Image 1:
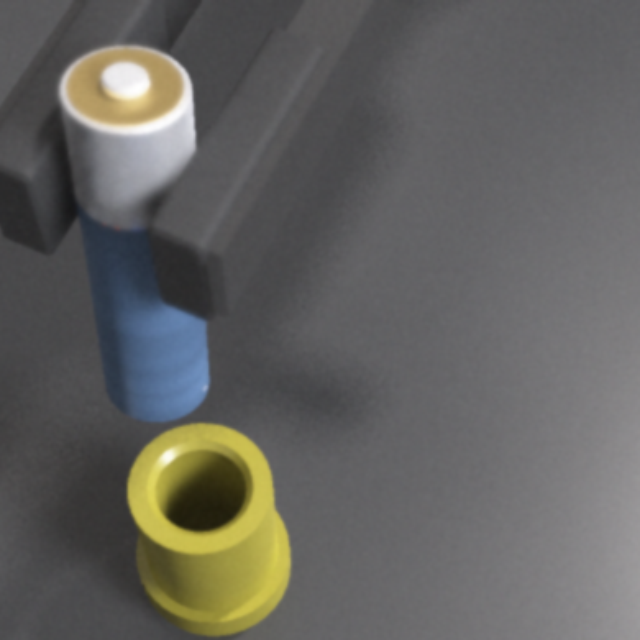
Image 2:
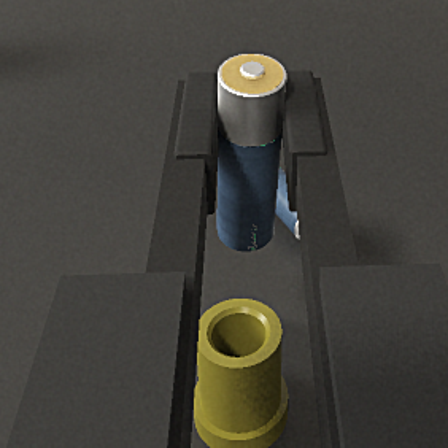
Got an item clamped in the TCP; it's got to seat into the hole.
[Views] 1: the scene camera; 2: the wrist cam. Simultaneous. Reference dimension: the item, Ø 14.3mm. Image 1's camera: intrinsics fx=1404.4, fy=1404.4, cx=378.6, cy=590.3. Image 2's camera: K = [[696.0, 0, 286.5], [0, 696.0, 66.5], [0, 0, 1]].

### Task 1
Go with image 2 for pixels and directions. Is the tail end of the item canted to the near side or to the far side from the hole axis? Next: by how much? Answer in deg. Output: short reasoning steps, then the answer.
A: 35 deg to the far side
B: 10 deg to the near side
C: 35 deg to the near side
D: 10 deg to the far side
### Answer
If it were straight, the item would be seen about 49° from end-on
It's seen about 39° from end-on
Its tail end leans 49 - 39 = 10° to the near side, so its leading end points to the far side
=> B
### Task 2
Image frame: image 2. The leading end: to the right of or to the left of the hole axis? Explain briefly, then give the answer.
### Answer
Leading end at (245, 229), hole at (238, 331)
Gap along the axis ≈ 34.2 mm
Pushed straight in, it lands at (247, 326)
Its miss has a component of 9.4 px right
Scale that way ≈ 3.68 px/mm
Offset = 9.4 / 3.68 = 2.6 mm
=> right
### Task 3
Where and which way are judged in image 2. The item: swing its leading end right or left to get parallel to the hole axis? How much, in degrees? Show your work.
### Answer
Leading end at (245, 229)
50 mm back along its center line: (252, 72)
If it were straight, that would be at (241, 50)
The difference has a component of 9.6 px right
At about 4.73 px/mm, that's 9.6 / 4.73 = 2.0 mm
Its tail end leans asin(2.0 / 50) = 2° that way, so its leading end points left
=> 2 deg right
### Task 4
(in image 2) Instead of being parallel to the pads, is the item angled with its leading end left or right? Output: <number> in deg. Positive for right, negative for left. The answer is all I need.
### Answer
-3
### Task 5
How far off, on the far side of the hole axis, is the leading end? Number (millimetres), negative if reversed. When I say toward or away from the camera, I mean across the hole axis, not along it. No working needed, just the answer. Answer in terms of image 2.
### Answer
1.5
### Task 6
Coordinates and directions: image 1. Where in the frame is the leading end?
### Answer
(157, 383)
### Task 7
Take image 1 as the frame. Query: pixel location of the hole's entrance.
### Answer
(200, 487)
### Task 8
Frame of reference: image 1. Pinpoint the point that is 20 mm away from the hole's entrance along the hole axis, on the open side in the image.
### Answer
(188, 429)
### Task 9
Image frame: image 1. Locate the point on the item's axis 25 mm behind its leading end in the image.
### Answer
(143, 252)
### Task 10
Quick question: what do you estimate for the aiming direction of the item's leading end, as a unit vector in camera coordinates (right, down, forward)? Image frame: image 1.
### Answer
[-0.06, 0.53, 0.85]
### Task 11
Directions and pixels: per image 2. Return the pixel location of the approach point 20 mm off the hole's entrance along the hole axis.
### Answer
(236, 276)
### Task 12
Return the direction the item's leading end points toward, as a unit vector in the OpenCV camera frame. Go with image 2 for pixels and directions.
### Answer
[-0.06, 0.79, 0.61]
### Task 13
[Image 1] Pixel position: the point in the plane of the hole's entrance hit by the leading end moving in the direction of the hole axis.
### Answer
(181, 489)
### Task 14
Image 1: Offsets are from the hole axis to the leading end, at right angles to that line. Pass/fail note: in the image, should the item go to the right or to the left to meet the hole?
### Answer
To the right
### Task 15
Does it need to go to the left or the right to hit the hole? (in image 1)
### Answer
right
